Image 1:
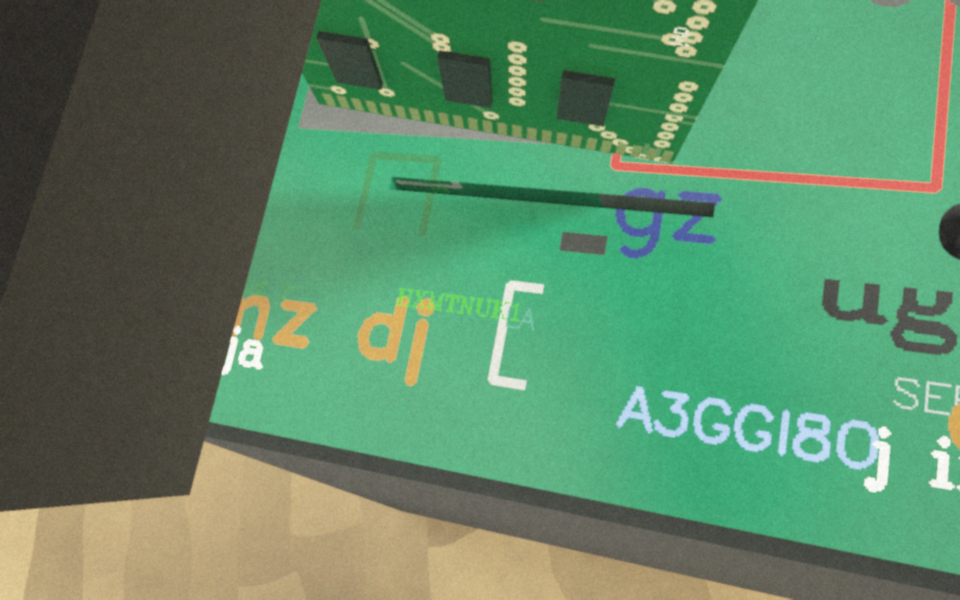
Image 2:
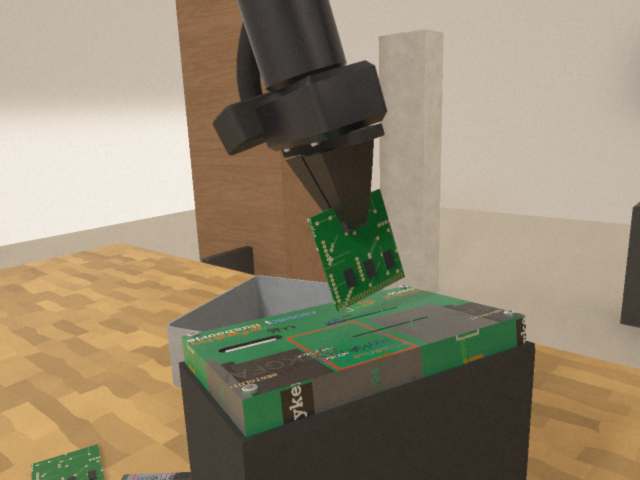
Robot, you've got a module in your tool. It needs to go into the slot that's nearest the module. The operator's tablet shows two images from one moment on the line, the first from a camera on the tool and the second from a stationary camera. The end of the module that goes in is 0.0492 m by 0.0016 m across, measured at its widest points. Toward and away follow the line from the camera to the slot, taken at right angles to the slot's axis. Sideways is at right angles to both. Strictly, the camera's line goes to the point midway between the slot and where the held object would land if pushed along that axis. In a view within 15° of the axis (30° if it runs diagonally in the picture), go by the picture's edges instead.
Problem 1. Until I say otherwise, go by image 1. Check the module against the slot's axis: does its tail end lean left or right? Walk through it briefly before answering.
Leading end at [493, 128]
20 mm back along its center line: [488, 53]
If it were straight, that would be at [448, 49]
The difference has a component of 33.4 px right
At about 8.99 px/mm, that's 33.4 / 8.99 = 3.7 mm
Its tail end leans asin(3.7 / 20) = 11° that way, so its leading end points left
Final answer: Right
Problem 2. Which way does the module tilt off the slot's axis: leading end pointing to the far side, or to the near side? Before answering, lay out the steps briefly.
Leading end at [493, 128]
20 mm back along its center line: [488, 53]
If it were straight, that would be at [448, 49]
The difference has a component of 21.4 px to the near side
At about 7.47 px/mm, that's 21.4 / 7.47 = 2.9 mm
Its tail end leans asin(2.9 / 20) = 8° that way, so its leading end points to the far side
Final answer: Far side
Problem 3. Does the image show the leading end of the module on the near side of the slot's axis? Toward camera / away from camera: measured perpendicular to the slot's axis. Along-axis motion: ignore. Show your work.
Image 1: leading end at [493, 128], slot at [541, 195]
Image 2: leading end at [372, 293], slot at [363, 315]
Let g be the gap along the axis, d the offset away from image 1's camera, and s the offset to the right in image 1
s ≈ -1.4 mm
In image 1 it looks 11.2 mm out along the axis: 0.42 g + 0.91 d + 0.01 s = 11.2
In image 2 it looks 12.3 mm out along the axis: 0.96 g - 0.1 d - 0.26 s = 12.3
Solving: g = 13.1 mm, d = 6.3 mm
Final answer: No
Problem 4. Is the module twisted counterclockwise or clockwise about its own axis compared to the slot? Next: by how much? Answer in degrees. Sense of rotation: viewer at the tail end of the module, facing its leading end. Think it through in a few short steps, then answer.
Across its leading end, its midline runs from [324, 100] to [669, 158]
Matched to the slot, that would run from [323, 101] to [669, 157]
So it's rolled about 0°
Final answer: 0 degrees
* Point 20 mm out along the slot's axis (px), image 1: [510, 136]
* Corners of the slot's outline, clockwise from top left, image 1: [391, 176], [715, 202], [713, 217], [388, 189]
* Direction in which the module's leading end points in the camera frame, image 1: [0.04, 0.21, 0.98]
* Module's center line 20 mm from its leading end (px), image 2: [362, 262]
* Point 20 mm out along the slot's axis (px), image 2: [360, 282]
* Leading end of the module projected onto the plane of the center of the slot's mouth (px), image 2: [374, 315]
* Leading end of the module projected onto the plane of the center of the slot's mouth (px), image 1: [515, 167]
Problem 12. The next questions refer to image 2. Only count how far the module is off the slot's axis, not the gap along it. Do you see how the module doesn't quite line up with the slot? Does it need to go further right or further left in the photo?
It needs to go further left.
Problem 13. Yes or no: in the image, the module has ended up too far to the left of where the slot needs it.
No
